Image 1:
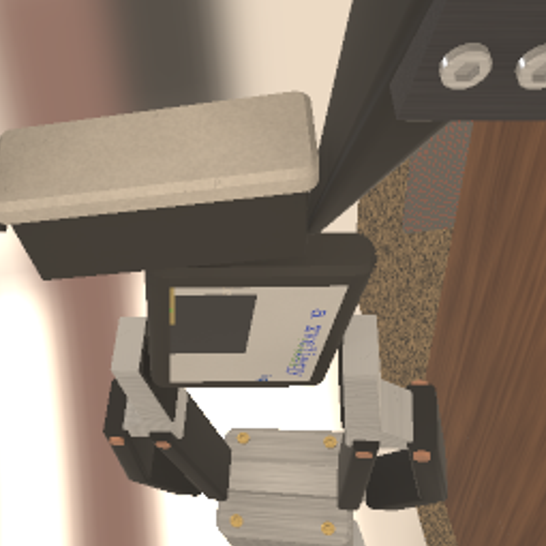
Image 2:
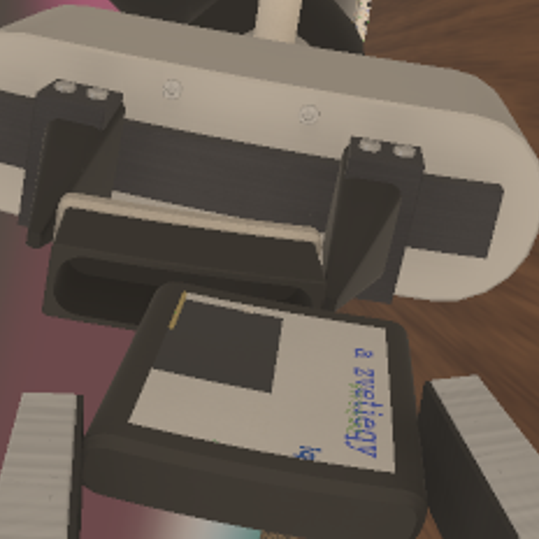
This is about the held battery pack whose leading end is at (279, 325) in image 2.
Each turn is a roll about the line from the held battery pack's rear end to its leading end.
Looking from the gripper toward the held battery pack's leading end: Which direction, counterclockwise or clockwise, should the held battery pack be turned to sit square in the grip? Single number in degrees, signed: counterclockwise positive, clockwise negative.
+8
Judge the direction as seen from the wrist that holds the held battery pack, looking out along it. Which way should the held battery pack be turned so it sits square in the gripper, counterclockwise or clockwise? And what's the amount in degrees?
8° counterclockwise
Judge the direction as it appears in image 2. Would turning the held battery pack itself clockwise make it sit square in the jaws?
no
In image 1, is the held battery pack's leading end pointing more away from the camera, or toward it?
toward
